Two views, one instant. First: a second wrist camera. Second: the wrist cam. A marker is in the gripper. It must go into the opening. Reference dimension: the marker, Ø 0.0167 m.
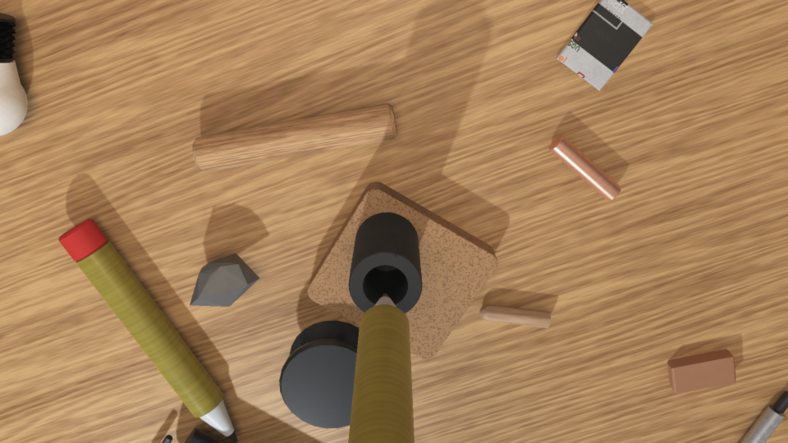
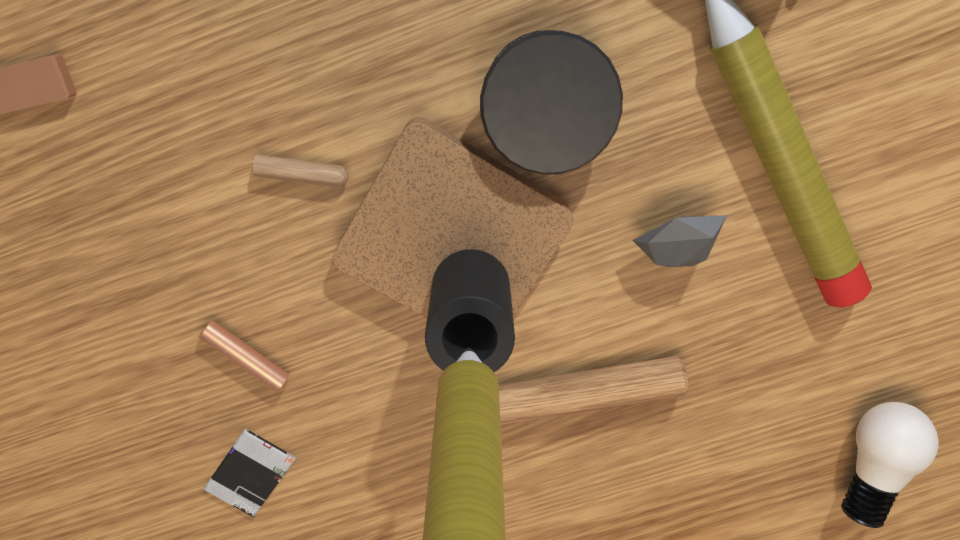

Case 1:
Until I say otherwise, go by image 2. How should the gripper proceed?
It's lined up and straight, so guide it straight in.
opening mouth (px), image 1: (385, 286)
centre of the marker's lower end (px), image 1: (385, 295)
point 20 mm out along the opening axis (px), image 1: (384, 309)
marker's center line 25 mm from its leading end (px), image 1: (384, 328)
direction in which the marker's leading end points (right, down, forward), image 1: [0.00, -0.33, 0.94]
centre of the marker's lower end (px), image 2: (469, 350)
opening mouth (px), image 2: (469, 338)
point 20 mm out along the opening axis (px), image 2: (469, 367)
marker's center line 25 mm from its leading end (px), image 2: (468, 389)
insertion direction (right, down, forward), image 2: [0.00, -0.34, 0.94]
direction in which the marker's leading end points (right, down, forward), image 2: [0.00, -0.33, 0.94]
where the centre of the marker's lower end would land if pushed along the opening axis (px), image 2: (469, 338)
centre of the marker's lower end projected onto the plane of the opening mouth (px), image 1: (385, 286)
